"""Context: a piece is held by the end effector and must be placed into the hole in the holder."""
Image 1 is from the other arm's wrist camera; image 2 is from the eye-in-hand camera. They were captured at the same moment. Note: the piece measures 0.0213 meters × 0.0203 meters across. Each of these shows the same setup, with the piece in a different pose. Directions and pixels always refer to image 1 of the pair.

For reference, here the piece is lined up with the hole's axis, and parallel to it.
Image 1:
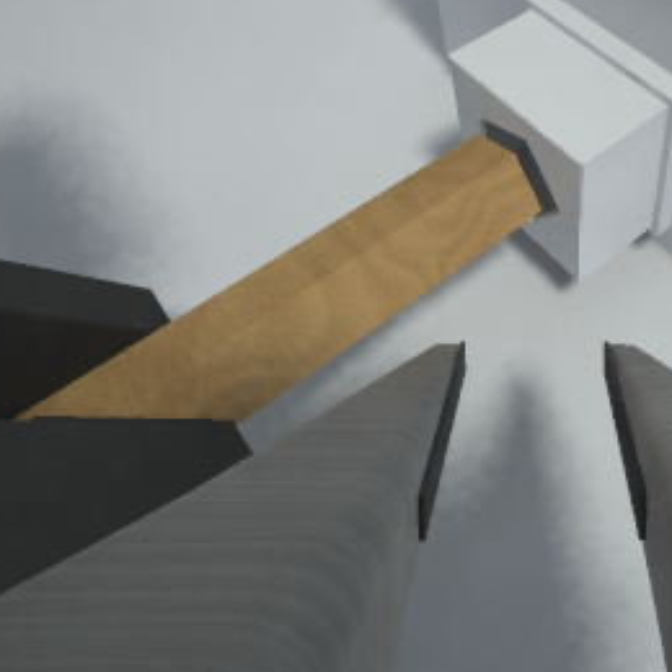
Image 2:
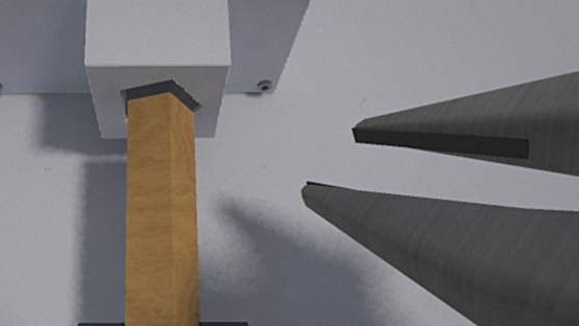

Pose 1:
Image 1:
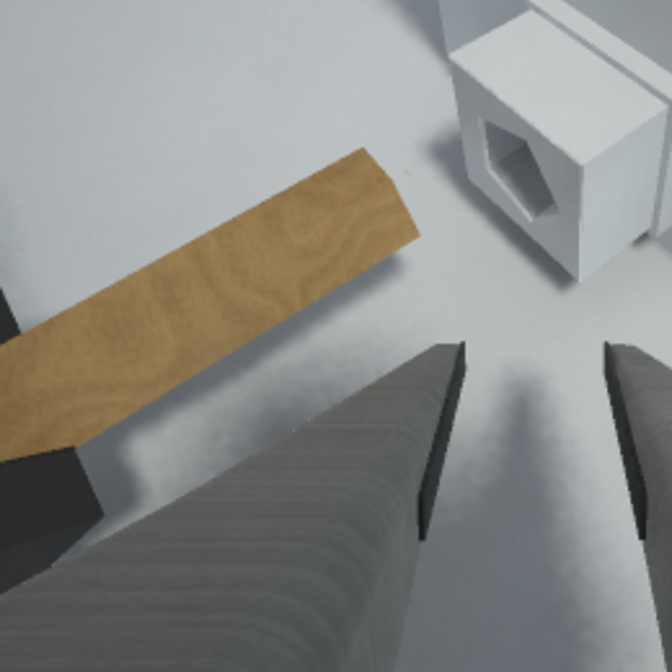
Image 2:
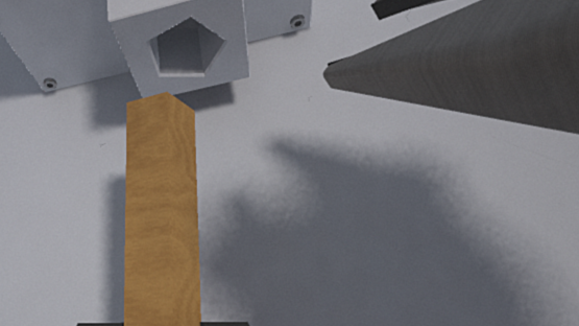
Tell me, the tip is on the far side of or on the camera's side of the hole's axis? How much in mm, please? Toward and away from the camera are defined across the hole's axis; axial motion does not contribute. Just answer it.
far side, 4.2 mm

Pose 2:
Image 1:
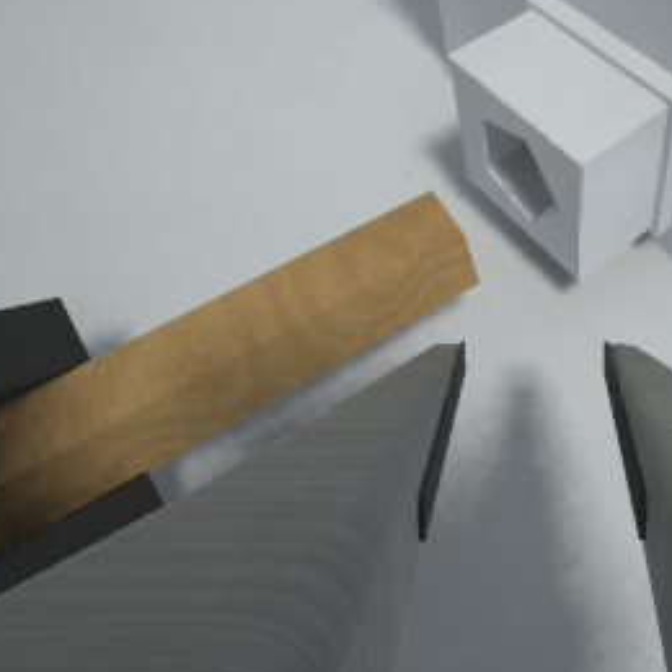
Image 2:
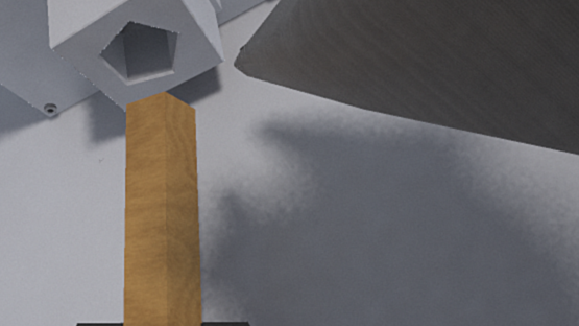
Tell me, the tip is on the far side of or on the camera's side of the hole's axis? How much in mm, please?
far side, 5.9 mm
